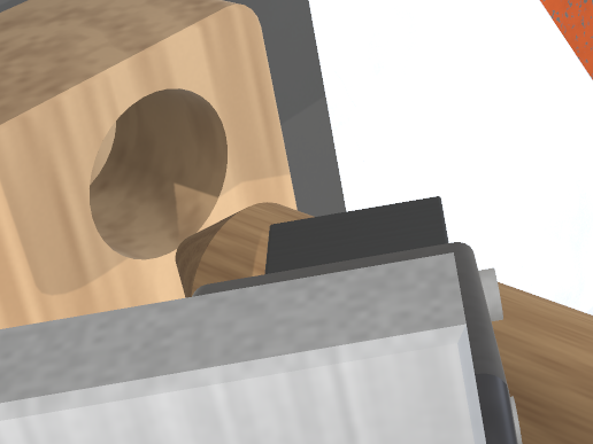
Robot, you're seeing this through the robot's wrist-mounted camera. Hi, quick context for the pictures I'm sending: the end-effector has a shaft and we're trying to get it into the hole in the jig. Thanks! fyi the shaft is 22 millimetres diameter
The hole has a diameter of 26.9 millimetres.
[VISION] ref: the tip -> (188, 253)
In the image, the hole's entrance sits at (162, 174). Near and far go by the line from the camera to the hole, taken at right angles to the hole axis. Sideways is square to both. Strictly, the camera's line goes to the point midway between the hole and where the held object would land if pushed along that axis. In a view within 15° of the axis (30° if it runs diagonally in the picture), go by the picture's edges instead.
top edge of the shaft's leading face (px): (195, 236)
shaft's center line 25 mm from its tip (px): (314, 305)
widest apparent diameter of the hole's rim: 177 px
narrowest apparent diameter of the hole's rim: 128 px
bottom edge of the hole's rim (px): (126, 257)
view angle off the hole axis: 43 degrees
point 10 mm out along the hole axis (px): (206, 189)
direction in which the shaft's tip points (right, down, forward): [-0.78, -0.15, 0.61]
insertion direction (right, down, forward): [-0.78, -0.15, 0.61]
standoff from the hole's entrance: 11.9 mm
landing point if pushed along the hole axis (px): (136, 231)
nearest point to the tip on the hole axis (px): (215, 193)
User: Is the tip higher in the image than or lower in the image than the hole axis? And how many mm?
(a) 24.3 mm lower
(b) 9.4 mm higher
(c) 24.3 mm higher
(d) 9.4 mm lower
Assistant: d
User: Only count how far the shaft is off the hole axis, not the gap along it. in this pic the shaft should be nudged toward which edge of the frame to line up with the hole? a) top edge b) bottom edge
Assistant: a
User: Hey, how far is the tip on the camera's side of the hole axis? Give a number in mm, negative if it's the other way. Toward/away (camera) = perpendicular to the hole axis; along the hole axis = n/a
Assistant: 0.2
